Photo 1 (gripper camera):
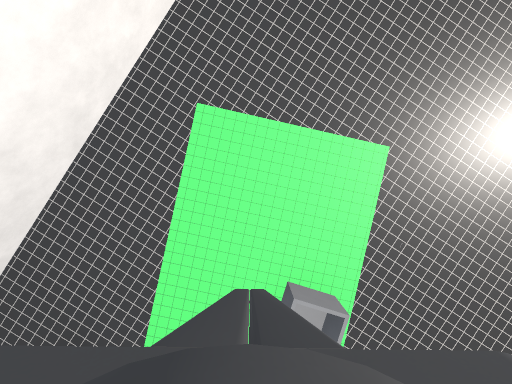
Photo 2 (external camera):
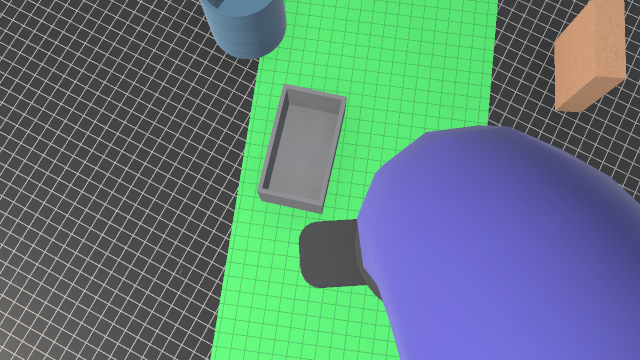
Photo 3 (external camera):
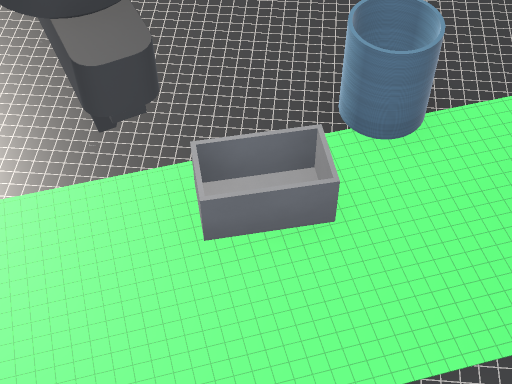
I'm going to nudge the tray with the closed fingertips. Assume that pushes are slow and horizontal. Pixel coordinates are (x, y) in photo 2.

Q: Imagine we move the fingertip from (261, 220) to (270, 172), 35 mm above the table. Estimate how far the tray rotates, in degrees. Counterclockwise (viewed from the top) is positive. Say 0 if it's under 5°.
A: -10
